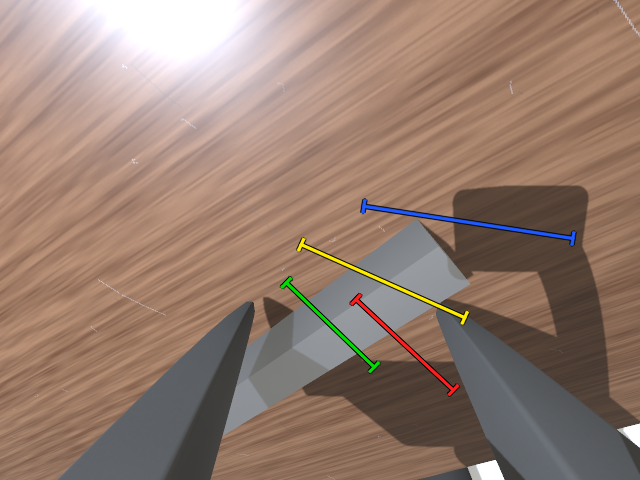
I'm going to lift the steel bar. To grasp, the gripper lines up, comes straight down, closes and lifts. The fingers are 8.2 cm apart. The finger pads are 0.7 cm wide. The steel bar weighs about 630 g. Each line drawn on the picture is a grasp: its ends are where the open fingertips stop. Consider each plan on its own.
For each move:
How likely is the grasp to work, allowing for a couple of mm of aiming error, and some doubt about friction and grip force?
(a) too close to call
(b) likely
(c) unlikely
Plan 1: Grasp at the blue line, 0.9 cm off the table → c
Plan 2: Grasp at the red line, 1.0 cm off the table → c
